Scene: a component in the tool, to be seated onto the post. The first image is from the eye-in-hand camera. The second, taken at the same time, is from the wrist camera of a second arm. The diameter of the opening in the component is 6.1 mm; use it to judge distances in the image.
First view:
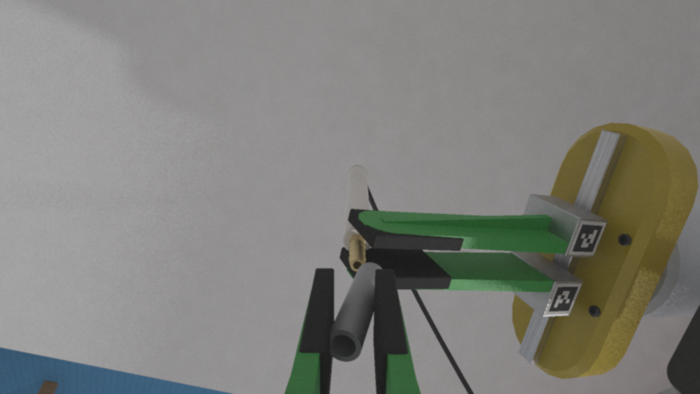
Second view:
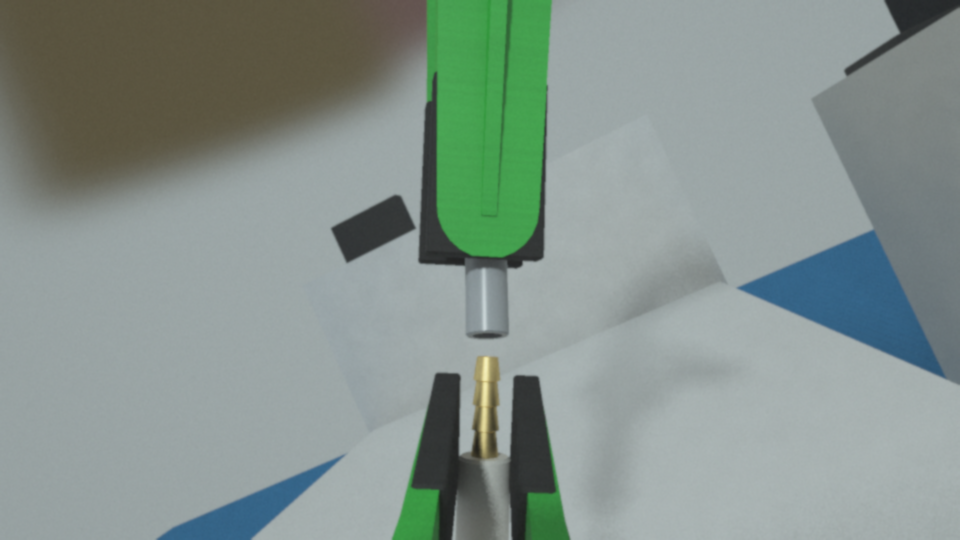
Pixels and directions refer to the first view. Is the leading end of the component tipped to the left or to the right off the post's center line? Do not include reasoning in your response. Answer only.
Right
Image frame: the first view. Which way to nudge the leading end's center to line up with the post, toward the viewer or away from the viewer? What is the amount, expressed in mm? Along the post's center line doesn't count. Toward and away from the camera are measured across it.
1.3 mm toward
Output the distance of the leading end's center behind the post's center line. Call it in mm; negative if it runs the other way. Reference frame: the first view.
1.3
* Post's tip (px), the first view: (357, 265)
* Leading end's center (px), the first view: (371, 274)
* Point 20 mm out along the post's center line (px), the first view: (357, 296)
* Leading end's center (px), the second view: (487, 335)
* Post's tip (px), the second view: (487, 356)
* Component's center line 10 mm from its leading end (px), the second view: (486, 288)
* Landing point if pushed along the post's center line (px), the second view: (486, 357)
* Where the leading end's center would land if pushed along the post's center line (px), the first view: (370, 268)
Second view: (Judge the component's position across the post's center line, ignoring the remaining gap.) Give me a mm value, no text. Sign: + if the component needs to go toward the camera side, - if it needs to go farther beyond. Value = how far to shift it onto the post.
-4.5
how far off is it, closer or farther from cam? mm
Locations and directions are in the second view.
closer, 4.5 mm
